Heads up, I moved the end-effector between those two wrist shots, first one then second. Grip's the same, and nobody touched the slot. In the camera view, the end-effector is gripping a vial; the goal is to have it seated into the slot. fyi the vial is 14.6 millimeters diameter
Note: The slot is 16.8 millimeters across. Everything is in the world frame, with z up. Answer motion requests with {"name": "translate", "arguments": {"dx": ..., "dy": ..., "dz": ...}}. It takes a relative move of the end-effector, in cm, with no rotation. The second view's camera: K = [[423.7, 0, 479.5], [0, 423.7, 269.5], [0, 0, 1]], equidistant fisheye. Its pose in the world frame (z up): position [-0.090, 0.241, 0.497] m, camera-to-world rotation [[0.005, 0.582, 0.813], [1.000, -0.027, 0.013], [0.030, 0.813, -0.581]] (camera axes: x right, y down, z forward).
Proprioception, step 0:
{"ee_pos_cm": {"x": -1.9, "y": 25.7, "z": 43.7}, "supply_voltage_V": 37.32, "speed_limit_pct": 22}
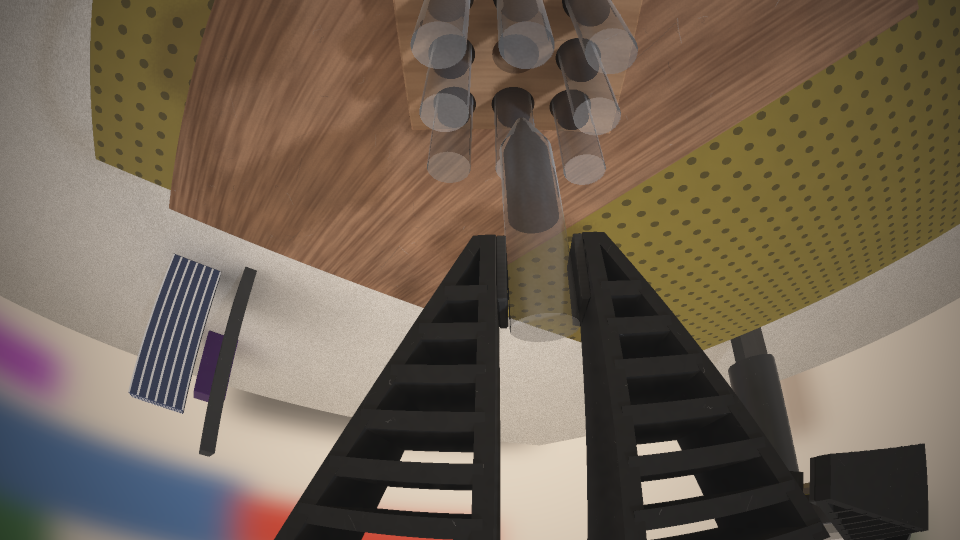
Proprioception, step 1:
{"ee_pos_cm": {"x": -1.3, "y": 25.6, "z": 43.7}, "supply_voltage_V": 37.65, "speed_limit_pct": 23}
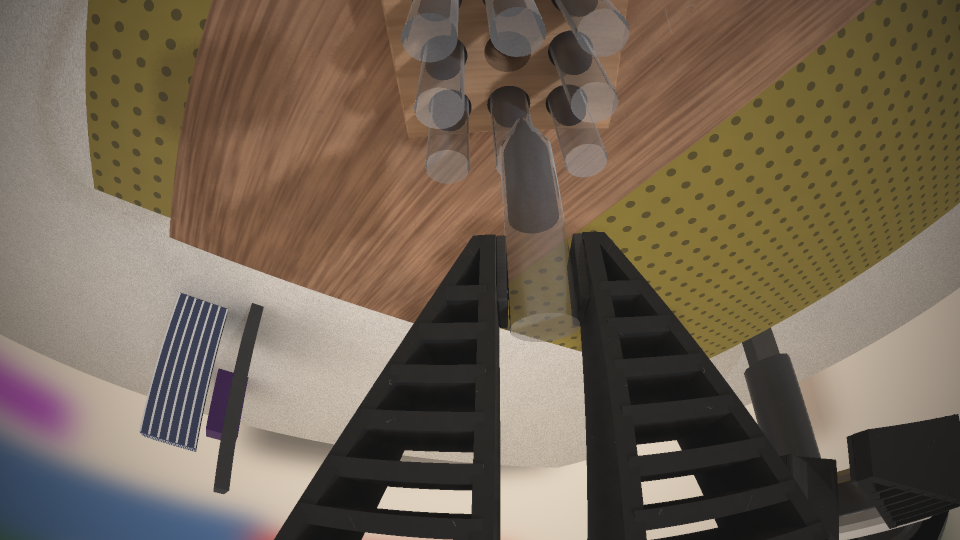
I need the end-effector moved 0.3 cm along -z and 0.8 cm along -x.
{"name": "translate", "arguments": {"dx": -0.8, "dy": 0.0, "dz": -0.3}}

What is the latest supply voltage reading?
37.65 V
